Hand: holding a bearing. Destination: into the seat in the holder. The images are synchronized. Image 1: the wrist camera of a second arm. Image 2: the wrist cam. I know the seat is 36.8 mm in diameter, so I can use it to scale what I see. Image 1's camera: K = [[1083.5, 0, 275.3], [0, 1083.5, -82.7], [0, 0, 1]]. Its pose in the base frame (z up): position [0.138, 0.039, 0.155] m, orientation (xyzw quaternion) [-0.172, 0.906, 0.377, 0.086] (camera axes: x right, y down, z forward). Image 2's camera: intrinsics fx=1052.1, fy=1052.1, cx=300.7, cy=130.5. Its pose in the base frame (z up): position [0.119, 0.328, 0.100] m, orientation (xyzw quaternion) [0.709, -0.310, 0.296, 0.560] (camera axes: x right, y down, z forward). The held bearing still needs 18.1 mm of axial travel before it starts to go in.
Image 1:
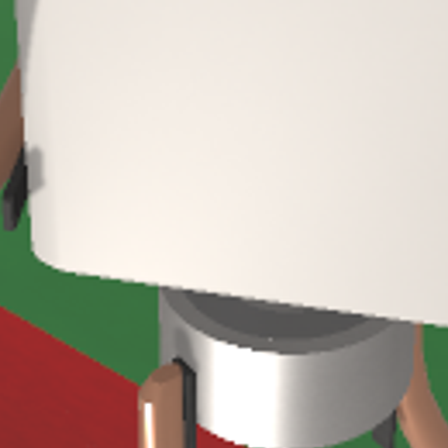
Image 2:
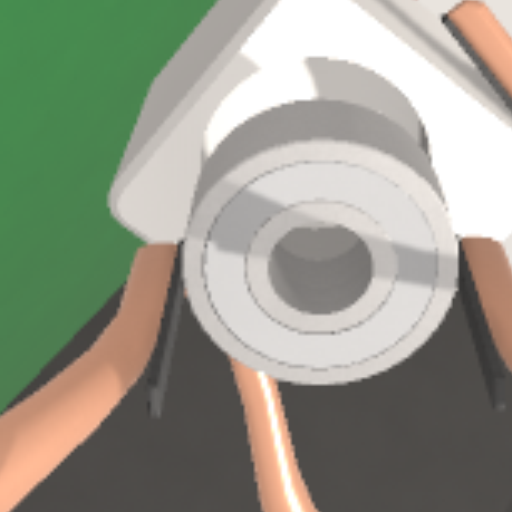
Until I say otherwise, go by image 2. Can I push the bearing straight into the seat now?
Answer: Yes. It's lined up and straight, so push it straight in.
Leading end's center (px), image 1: [288, 265]
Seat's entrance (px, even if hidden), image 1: [288, 150]
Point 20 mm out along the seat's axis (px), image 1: [287, 276]
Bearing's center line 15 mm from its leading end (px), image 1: [286, 354]
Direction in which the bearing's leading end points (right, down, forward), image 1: [0.01, -0.95, -0.31]
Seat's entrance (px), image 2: [315, 167]
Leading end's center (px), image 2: [318, 217]
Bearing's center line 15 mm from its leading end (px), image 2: [320, 268]
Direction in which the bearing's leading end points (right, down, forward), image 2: [-0.01, -0.36, 0.93]
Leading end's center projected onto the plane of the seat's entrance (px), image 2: [315, 167]
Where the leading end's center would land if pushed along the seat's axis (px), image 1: [289, 150]
